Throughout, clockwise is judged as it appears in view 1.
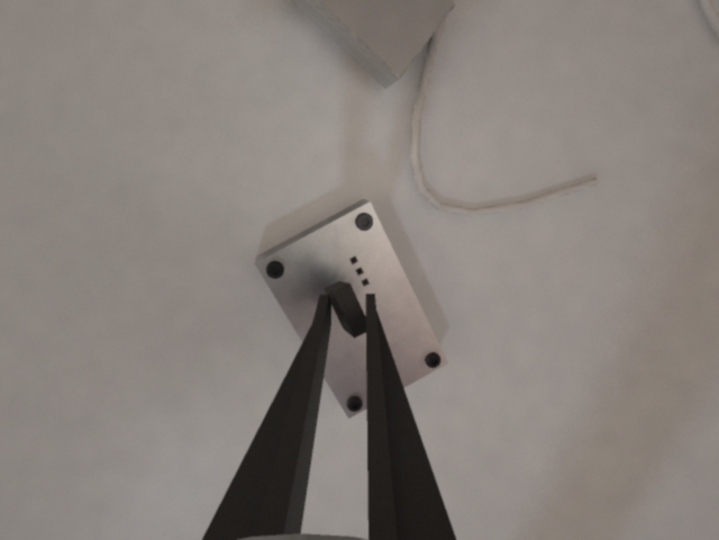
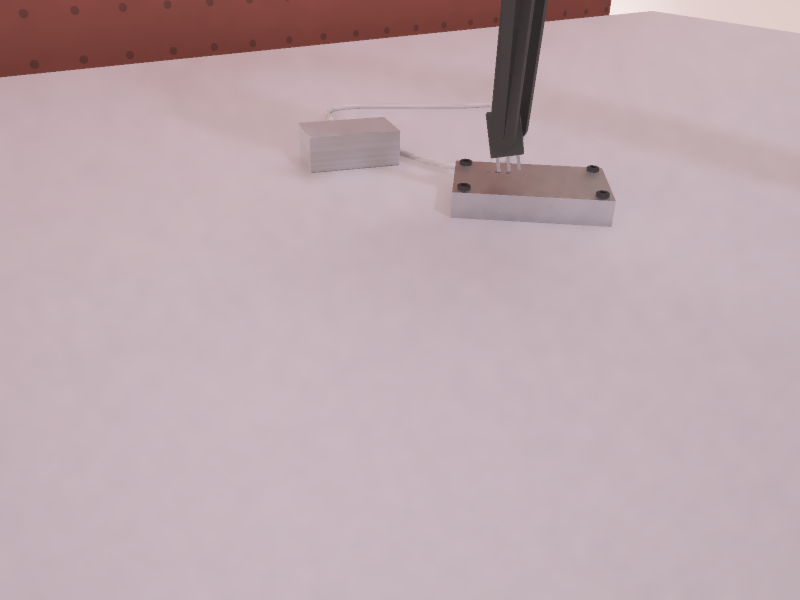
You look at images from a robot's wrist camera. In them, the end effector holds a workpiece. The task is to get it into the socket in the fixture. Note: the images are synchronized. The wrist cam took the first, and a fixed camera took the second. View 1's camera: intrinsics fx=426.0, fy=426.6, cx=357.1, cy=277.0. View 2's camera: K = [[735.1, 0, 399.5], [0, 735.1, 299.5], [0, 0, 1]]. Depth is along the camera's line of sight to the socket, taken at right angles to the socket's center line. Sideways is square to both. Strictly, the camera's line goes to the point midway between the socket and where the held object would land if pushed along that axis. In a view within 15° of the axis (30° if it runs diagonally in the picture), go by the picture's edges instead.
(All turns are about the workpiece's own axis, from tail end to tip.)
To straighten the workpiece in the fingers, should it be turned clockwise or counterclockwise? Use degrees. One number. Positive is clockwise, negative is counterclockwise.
+24
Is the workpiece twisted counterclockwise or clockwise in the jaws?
counterclockwise
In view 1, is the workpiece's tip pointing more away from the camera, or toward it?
away
